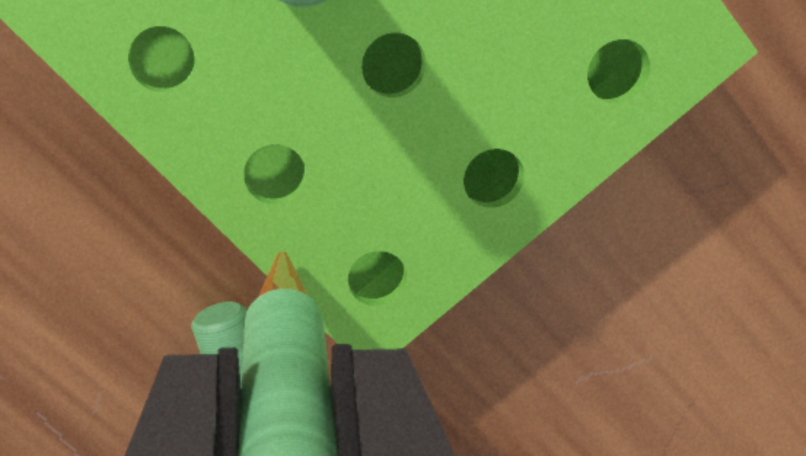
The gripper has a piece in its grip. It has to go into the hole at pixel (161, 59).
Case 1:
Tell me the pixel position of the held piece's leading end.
[282, 256]
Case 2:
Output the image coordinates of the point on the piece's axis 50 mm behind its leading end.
[287, 440]
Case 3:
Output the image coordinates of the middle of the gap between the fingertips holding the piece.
[285, 384]
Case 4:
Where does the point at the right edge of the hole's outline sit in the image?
[194, 60]
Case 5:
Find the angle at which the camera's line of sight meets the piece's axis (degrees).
26°
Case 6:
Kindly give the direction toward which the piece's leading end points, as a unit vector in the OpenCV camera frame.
[-0.01, -0.43, 0.90]
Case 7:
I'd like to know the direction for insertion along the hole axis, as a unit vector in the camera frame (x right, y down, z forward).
[-0.06, -0.35, 0.93]
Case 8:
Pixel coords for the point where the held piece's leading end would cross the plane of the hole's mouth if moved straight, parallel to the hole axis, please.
[281, 248]
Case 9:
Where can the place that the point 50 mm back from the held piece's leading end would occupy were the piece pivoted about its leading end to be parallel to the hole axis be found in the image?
[306, 410]
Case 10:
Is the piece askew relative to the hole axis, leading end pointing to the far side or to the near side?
Near side
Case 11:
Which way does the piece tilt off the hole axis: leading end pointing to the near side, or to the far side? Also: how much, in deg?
Near side, 5°
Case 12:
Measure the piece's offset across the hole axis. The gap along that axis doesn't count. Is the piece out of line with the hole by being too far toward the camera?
No
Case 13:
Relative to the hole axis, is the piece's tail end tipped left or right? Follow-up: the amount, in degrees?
Left, 2°
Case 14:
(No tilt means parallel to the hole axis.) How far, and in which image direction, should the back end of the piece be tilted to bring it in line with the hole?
2° to the right
